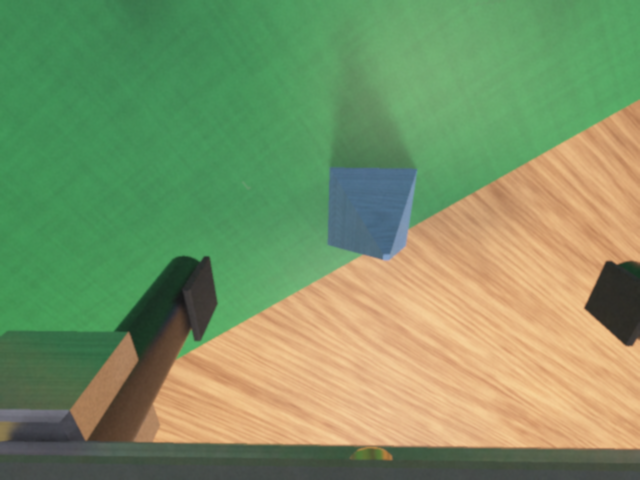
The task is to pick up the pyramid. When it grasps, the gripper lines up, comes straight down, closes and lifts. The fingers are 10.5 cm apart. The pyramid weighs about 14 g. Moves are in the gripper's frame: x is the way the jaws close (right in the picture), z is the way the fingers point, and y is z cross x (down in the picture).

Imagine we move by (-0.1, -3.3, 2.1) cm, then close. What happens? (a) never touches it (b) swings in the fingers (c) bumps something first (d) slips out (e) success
a

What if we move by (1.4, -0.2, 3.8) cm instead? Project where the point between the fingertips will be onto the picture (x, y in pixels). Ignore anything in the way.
(419, 222)

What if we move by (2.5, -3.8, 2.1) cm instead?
(491, 128)

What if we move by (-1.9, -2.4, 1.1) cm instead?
(337, 187)
